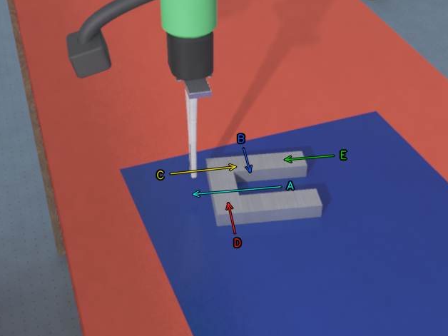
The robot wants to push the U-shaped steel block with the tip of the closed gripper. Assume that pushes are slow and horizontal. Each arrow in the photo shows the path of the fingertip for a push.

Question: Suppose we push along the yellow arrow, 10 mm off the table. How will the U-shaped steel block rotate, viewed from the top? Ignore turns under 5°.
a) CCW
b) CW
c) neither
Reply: b
